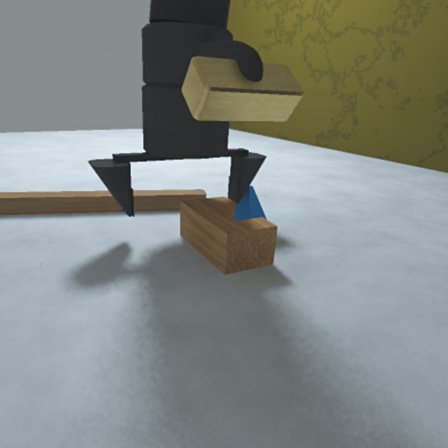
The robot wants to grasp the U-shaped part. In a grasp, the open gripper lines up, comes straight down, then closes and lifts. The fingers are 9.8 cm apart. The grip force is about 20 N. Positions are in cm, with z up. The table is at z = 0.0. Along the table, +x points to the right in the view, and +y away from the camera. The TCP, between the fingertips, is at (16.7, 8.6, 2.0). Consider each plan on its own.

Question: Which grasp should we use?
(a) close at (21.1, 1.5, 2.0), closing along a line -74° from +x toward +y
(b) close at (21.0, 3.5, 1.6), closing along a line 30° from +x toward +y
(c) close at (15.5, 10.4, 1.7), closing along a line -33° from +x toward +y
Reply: (b)

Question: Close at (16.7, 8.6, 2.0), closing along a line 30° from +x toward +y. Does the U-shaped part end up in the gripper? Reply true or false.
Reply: false

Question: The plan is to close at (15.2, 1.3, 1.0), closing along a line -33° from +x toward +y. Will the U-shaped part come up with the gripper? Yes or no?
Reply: No

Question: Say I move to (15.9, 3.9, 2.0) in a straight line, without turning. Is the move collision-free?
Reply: No

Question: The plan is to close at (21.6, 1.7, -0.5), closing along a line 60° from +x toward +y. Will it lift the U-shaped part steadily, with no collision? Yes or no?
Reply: No
